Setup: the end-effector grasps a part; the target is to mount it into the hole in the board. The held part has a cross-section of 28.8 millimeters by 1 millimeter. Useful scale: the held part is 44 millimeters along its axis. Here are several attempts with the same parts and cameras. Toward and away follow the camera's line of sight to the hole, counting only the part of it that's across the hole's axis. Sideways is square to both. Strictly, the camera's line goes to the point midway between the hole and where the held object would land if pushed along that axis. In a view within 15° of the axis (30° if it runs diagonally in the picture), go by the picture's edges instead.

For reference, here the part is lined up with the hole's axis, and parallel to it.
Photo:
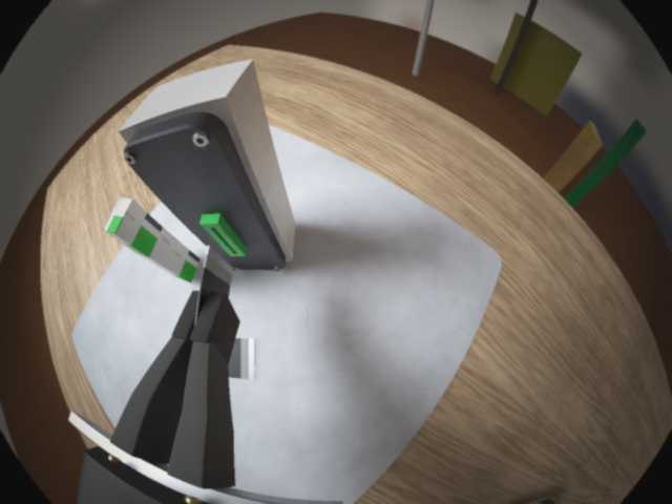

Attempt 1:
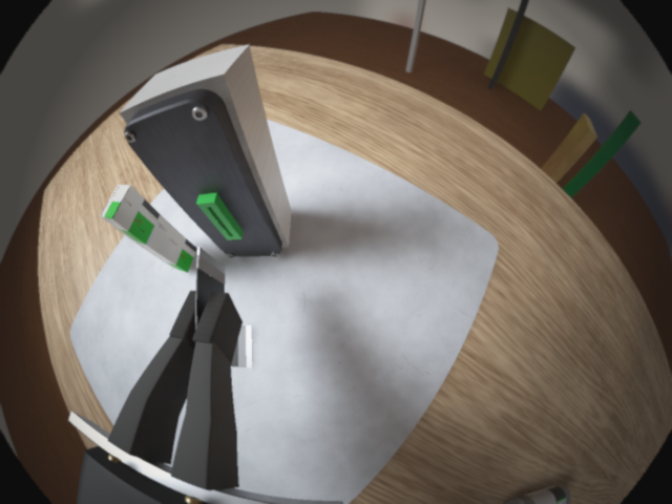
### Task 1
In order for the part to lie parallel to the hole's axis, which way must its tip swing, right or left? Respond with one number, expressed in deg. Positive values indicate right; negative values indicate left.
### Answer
6.6

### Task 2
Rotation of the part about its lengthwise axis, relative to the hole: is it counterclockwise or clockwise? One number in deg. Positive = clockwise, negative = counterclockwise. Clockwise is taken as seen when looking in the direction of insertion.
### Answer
0.0

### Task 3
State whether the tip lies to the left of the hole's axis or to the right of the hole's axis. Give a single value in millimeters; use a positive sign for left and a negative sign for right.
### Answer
0.7

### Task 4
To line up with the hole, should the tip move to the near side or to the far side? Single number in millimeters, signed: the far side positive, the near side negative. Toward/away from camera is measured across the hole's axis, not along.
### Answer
-4.7
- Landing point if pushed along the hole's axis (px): (218, 227)
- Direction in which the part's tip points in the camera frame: [-0.15, -0.92, 0.37]

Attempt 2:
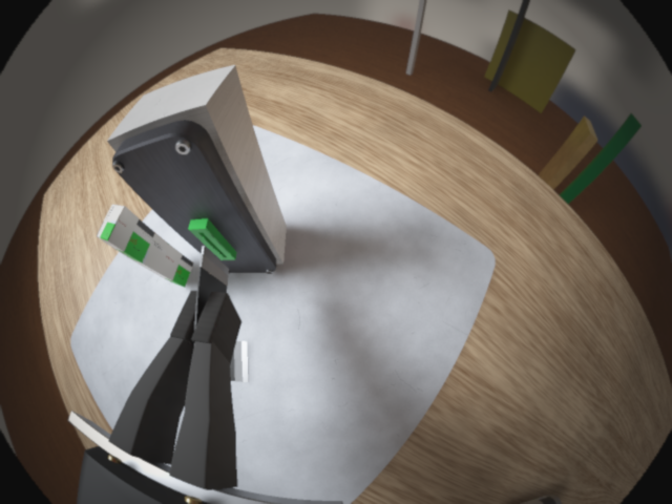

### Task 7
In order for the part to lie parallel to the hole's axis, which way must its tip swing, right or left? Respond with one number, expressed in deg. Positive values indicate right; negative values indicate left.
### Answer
3.1

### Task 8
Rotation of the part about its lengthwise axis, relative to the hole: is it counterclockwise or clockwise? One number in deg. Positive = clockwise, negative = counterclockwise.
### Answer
0.0

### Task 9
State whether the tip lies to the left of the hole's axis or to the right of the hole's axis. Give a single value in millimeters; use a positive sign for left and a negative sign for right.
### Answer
-2.5

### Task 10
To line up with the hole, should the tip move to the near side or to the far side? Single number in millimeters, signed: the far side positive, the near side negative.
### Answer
1.7
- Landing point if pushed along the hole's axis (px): (218, 246)
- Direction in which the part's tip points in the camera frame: [-0.09, -0.91, 0.41]

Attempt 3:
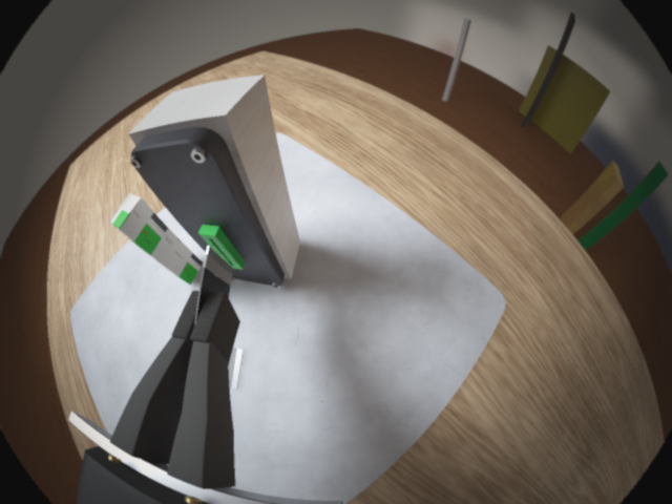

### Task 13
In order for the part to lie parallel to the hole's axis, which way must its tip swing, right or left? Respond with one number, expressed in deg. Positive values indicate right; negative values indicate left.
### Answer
8.8

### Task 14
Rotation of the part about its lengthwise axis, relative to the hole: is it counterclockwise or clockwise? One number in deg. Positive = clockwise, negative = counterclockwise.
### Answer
0.0

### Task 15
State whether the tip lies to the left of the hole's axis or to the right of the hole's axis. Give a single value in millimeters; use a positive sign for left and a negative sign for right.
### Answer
-0.4

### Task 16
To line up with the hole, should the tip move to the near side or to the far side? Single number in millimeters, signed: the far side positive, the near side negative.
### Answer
3.9
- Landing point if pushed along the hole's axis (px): (224, 251)
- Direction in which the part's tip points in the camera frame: [0.00, -0.92, 0.40]

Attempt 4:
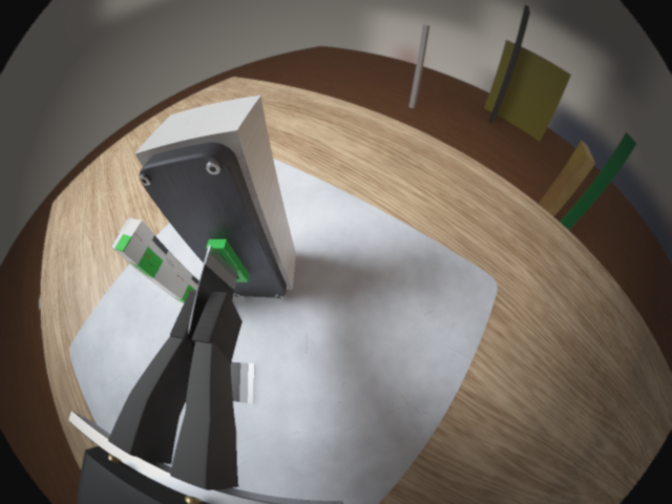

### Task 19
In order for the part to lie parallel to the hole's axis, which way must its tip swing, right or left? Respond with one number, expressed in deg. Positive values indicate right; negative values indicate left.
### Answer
0.0

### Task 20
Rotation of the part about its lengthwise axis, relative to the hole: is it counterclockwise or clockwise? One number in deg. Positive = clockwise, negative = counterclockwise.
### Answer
-7.0

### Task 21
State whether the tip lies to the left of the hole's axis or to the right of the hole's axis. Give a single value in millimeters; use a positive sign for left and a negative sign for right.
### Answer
3.2

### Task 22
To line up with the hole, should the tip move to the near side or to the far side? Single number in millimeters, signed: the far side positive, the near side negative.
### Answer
6.7
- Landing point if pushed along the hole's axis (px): (224, 260)
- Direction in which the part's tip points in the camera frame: [0.00, -0.85, 0.53]

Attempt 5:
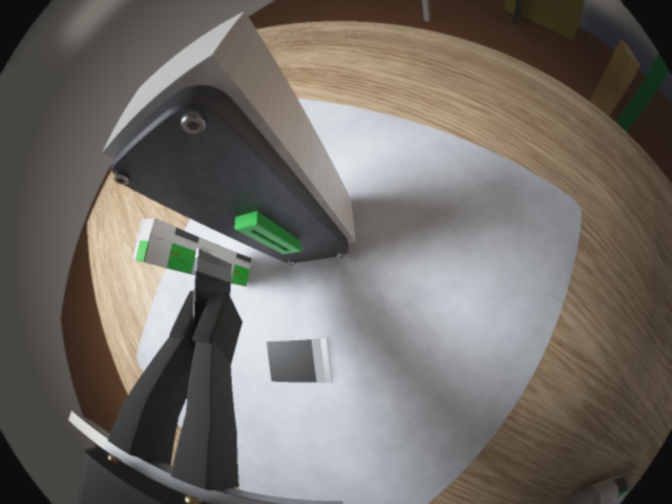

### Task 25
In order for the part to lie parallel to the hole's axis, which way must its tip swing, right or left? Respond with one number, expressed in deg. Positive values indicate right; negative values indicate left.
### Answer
-0.8

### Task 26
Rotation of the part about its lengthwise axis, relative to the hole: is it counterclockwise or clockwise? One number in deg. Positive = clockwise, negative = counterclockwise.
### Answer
8.2

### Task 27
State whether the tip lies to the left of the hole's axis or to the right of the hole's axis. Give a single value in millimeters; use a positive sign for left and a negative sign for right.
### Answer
25.6

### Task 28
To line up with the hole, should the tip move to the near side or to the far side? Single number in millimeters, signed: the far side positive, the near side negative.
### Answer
-21.8
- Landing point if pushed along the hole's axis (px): (216, 254)
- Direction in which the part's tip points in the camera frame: [-0.07, -0.95, 0.29]

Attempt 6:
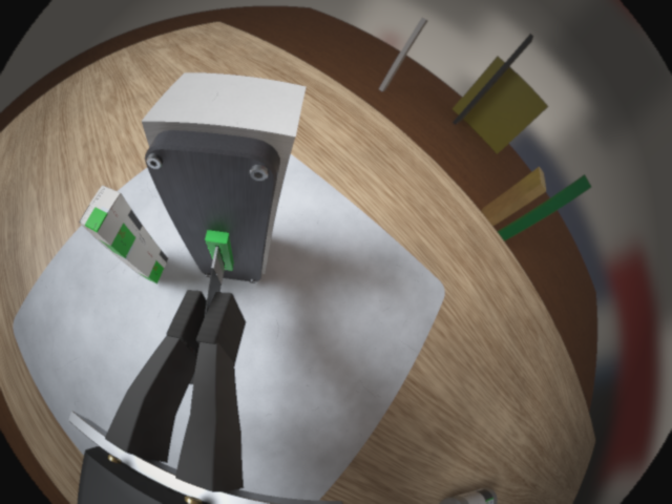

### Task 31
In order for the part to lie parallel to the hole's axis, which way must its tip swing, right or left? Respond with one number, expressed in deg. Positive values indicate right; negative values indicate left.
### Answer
-0.1

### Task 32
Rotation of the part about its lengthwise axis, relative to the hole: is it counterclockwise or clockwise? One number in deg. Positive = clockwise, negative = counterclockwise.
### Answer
0.0

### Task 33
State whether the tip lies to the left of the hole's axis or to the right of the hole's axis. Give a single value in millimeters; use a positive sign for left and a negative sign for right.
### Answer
0.0

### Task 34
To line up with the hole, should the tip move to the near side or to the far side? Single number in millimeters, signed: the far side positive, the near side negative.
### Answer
-0.1
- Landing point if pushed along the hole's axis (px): (220, 257)
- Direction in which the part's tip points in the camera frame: [0.00, -0.92, 0.40]

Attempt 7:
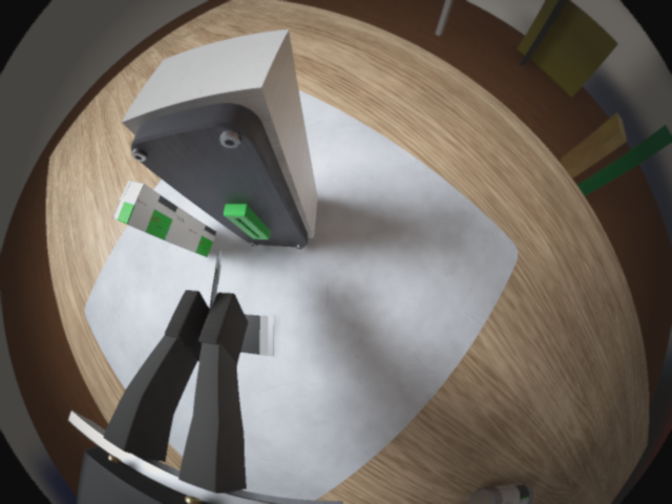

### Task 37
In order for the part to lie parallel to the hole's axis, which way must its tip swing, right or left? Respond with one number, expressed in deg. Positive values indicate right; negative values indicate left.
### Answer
-1.9

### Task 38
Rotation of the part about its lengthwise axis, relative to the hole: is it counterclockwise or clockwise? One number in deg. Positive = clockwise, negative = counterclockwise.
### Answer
25.6

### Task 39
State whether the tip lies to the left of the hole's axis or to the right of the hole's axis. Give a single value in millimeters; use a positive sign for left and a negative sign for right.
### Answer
12.2

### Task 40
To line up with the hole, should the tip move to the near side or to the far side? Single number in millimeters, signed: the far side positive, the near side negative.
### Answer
-9.2
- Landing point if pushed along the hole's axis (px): (224, 229)
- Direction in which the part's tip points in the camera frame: [0.00, -0.92, 0.40]
